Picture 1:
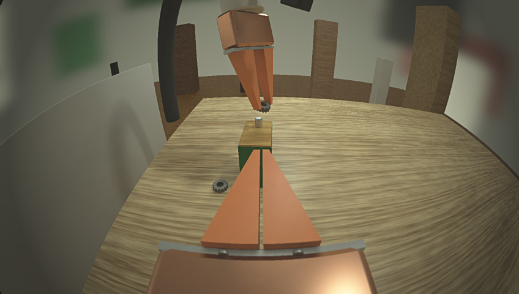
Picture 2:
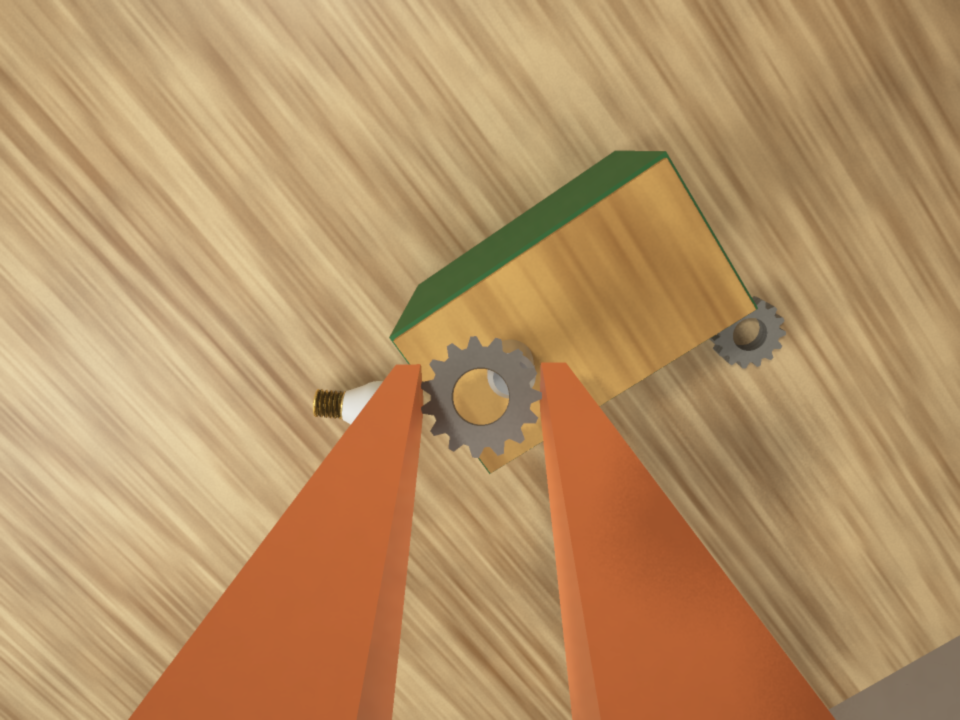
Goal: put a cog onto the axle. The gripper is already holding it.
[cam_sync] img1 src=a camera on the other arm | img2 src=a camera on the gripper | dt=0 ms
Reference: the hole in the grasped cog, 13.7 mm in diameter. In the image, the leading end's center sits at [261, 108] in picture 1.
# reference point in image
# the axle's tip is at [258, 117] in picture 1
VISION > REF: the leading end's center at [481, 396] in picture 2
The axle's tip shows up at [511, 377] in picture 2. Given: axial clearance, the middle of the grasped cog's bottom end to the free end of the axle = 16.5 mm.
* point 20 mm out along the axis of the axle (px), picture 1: [258, 107]
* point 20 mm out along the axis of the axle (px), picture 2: [513, 402]
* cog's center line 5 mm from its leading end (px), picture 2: [480, 396]
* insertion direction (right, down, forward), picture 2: [0.01, -0.28, 0.96]
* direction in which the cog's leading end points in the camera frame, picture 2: [0.00, 0.05, 1.00]
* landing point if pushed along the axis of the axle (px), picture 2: [482, 376]
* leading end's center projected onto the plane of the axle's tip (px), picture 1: [261, 116]
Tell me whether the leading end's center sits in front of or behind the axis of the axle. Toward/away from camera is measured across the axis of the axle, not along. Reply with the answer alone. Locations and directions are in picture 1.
behind
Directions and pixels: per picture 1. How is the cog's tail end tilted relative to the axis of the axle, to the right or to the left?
right
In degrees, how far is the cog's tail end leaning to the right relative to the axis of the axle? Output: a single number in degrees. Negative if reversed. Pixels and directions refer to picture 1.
14.7
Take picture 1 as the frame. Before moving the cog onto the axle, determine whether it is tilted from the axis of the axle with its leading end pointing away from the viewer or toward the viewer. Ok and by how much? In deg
12.2° away
